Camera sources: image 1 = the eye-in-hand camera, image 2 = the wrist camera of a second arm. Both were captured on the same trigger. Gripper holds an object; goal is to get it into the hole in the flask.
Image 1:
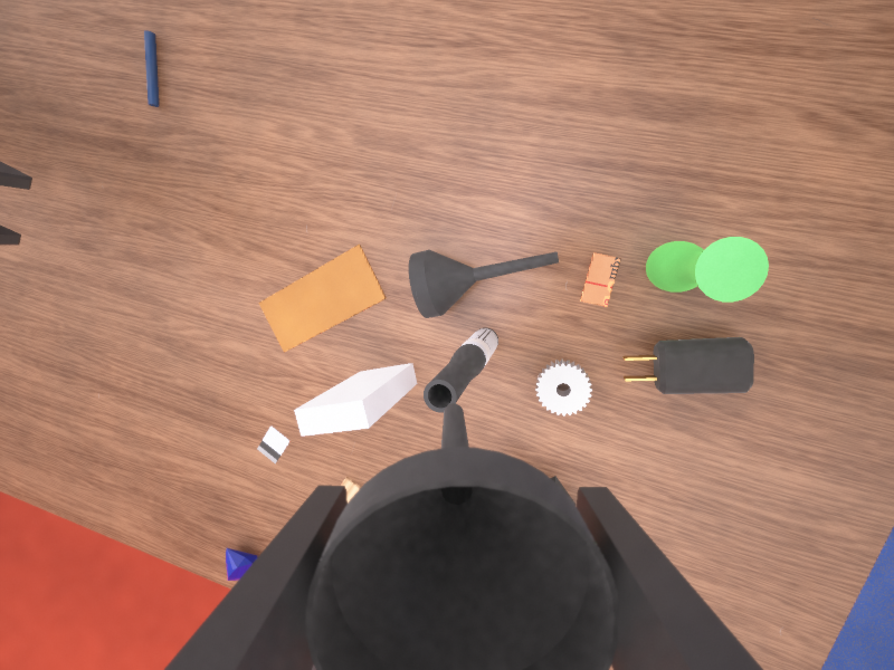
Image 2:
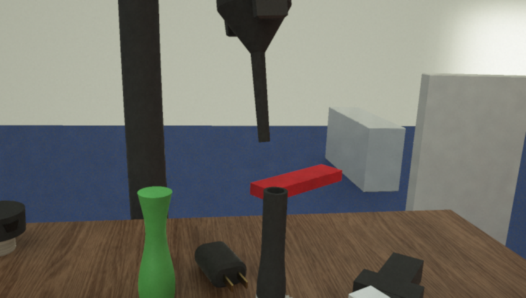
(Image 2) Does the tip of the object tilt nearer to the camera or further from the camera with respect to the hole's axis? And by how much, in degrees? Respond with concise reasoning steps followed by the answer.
If it were straight, the object would be seen about 77° from end-on
It's seen about 89° from end-on
Its back end leans 89 - 77 = 12° further from the camera, so its tip points nearer to the camera
Answer: 12 deg nearer

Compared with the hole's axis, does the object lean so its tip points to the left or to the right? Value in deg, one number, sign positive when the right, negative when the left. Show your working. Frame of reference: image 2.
Tip at (264, 142)
50 mm back along its center line: (257, 52)
If it were straight, that would be at (267, 51)
The difference has a component of 10.6 px to the left
At about 1.82 px/mm, that's 10.6 / 1.82 = 5.8 mm
Its back end leans asin(5.8 / 50) = 7° that way, so its tip points to the right
Answer: 7

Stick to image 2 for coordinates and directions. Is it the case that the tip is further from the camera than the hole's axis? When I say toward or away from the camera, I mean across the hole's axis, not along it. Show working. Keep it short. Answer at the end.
Image 2: tip at (264, 142), hole at (275, 190)
Image 1: tip at (453, 413), hole at (439, 396)
Let g be the gap along the axis, d the offset away from image 2's camera, and s the offset to the right in image 2
s ≈ -7.5 mm
In image 2 it looks 26.9 mm out along the axis: 0.94 g + 0.33 d + 0.01 s = 26.9
In image 1 it looks 7.1 mm across the axis (right is positive): 0.97 d + 0.25 s = 7.1
Solving: g = 25.4 mm, d = 9.3 mm
Answer: Yes

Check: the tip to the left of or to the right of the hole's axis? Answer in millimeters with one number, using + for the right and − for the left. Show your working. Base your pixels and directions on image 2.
Tip at (264, 142), hole at (275, 190)
Gap along the axis ≈ 25.3 mm
Pushed straight in, it lands at (262, 184)
Its miss has a component of 13.3 px to the left
Scale that way ≈ 1.76 px/mm
Offset = 13.3 / 1.76 = 7.6 mm
Answer: -7.6
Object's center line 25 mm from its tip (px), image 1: (454, 443)
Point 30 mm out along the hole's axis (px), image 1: (416, 424)
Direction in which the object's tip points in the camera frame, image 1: [0.00, -0.15, 0.99]
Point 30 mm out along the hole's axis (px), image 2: (278, 138)
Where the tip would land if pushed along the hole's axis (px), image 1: (468, 390)

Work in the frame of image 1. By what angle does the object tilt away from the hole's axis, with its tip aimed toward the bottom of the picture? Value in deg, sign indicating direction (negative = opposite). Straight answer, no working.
1

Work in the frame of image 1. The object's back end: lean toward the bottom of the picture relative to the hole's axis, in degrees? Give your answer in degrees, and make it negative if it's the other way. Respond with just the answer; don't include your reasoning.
-1
